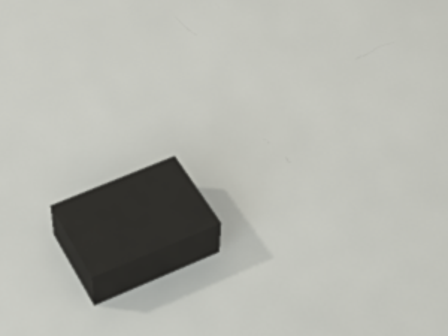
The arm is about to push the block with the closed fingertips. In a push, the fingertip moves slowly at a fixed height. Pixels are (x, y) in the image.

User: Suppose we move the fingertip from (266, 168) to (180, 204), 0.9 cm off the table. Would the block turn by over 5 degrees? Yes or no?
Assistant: No
